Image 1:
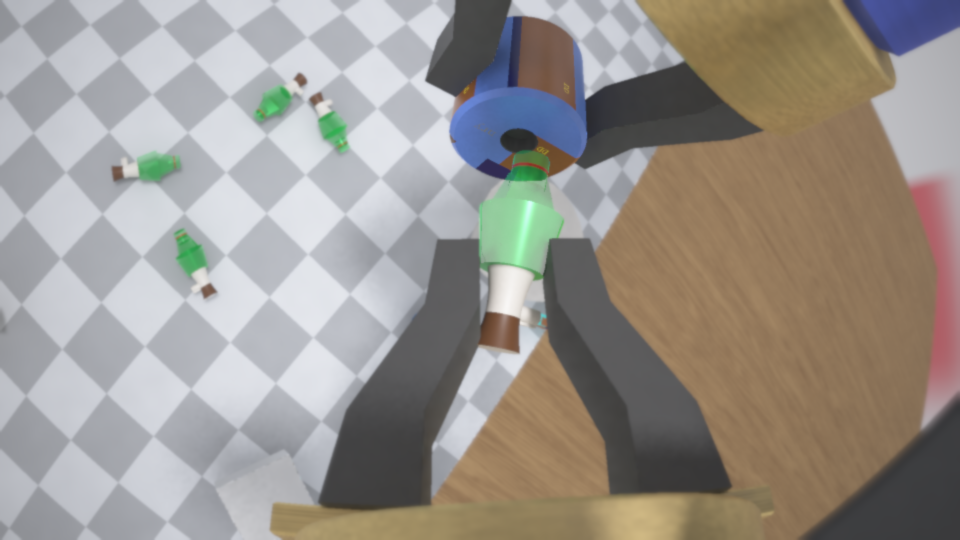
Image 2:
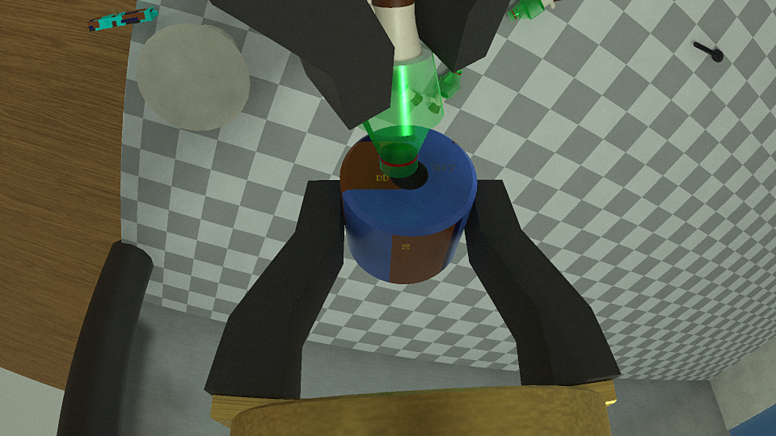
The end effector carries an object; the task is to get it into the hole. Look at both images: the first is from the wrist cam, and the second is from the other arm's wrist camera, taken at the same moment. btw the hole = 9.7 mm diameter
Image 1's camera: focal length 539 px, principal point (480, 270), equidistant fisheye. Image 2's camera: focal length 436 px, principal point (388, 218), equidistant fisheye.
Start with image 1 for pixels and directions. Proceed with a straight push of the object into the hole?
Not yet. Swing the object's back end 7 degrees right and 15 degrees towards the camera, pivoting on its tip. Shift the object 3.7 mm left. Then slide it straight in.
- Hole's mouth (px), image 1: (519, 141)
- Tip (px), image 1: (532, 158)
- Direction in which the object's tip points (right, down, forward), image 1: [0.20, -0.96, 0.22]
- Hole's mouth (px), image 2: (409, 173)
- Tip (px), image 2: (398, 167)
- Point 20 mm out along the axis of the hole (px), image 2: (414, 121)
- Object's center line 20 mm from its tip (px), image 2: (396, 95)
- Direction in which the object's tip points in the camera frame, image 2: [0.04, 0.73, 0.68]
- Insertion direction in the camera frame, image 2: [-0.02, 0.51, 0.86]
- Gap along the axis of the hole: 5.7 mm
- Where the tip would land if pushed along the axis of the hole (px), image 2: (397, 180)
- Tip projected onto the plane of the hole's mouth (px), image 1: (532, 142)
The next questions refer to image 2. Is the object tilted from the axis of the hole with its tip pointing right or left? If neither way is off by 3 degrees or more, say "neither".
Right
